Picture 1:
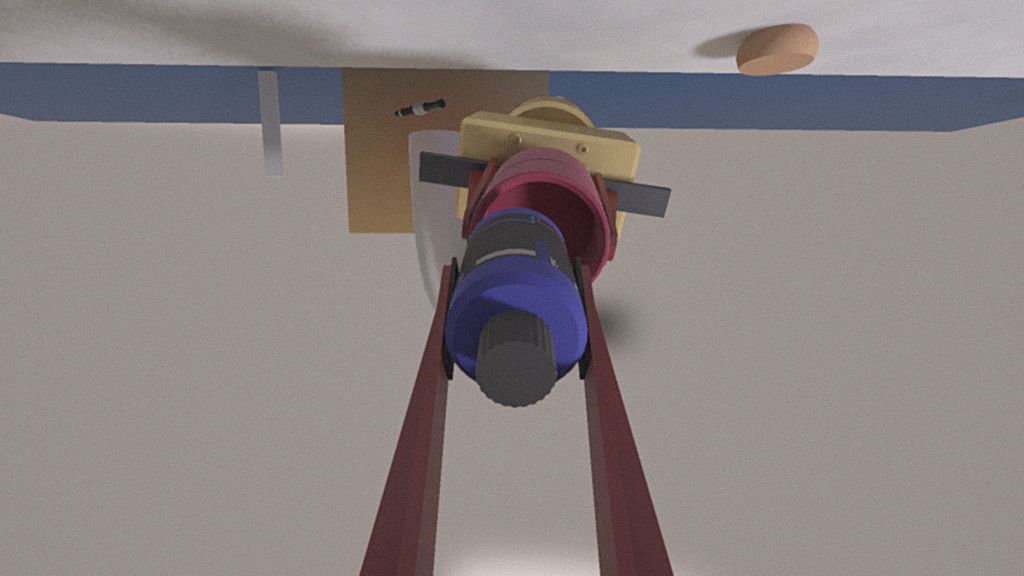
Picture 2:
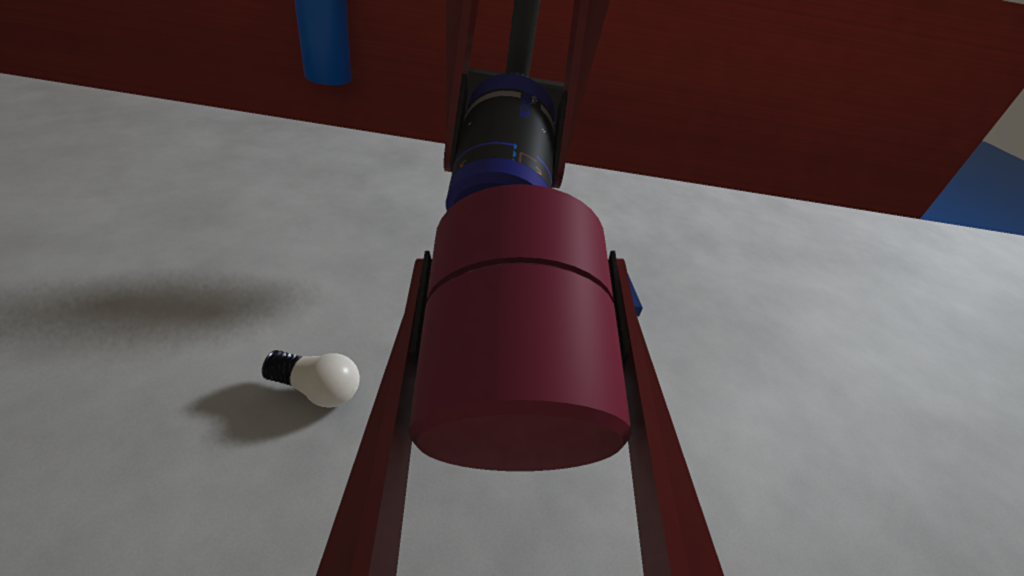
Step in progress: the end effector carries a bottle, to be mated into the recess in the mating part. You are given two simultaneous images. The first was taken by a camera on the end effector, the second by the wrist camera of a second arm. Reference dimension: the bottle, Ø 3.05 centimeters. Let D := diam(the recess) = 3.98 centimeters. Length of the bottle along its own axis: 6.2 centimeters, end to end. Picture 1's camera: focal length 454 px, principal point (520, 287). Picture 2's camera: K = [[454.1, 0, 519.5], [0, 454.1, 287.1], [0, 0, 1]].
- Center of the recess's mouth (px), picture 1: (538, 243)
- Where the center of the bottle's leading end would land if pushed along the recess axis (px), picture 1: (518, 243)
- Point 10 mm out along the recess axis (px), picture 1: (537, 254)
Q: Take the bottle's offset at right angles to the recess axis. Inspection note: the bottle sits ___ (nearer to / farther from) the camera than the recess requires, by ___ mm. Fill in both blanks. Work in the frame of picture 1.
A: Farther from, 1 mm
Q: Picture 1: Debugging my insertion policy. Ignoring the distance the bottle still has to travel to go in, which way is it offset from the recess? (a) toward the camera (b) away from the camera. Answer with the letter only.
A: b
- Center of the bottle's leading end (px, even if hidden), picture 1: (516, 253)
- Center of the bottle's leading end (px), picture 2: (497, 217)
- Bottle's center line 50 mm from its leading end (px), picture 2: (511, 111)
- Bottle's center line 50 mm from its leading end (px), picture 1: (516, 340)
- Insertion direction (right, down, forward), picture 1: [0.07, -0.42, 0.90]
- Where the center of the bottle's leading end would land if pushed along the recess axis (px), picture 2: (496, 243)
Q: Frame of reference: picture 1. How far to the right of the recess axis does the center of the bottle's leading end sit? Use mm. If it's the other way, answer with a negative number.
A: -7
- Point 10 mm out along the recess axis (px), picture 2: (520, 219)
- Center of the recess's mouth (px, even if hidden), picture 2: (520, 246)
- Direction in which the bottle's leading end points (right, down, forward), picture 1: [-0.01, -0.43, 0.90]
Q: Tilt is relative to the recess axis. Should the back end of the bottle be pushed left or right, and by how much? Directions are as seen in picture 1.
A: Left, 4°
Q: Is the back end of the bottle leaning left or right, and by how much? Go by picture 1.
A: Right, 4°
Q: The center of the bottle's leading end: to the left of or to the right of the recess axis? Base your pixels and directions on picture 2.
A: Left
